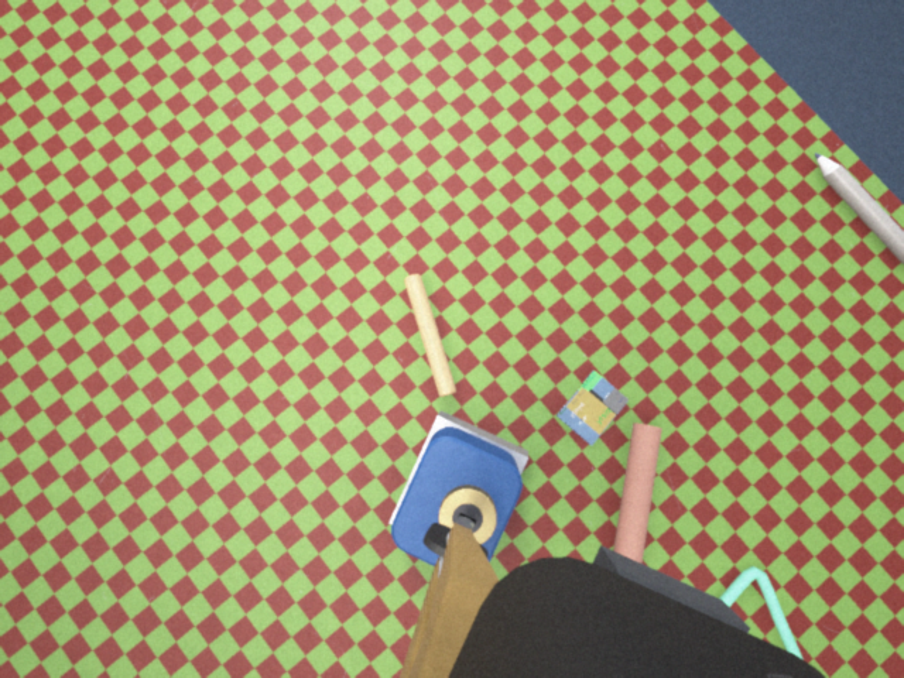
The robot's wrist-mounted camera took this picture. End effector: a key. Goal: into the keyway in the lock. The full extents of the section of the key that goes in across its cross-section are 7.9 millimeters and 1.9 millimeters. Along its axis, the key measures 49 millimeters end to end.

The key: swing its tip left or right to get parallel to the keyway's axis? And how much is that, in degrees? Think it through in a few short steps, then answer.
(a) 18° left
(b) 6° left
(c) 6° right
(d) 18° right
Tip at x=467, y=520
10 mm back along its center line: x=464, y=526
If it were straight, that would be at x=467, y=529
The difference has a component of 2.3 px left
At about 2.37 px/mm, that's 2.3 / 2.37 = 1.0 mm
Its tail end leans asin(1.0 / 10) = 6° that way, so its tip points right
So: b
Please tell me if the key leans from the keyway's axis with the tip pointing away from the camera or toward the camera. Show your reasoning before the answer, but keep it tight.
Tip at x=467, y=520
10 mm back along its center line: x=464, y=526
If it were straight, that would be at x=467, y=529
The difference has a component of 2.3 px toward the camera
At about 2.37 px/mm, that's 2.3 / 2.37 = 1.0 mm
Its tail end leans asin(1.0 / 10) = 6° that way, so its tip points away from the camera
So: away
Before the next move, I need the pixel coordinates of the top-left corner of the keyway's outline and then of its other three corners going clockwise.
x=460, y=512, x=477, y=520, x=475, y=525, x=457, y=517
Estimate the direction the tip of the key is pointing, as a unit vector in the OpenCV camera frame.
[0.14, 0.11, 0.98]
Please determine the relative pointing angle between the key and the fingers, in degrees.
10°
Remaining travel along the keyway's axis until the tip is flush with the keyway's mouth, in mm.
2.3 mm
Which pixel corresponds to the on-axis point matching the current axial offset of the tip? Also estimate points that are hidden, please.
x=467, y=520
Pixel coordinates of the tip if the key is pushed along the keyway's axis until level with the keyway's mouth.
x=467, y=518
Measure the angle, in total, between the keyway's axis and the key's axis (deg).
8°
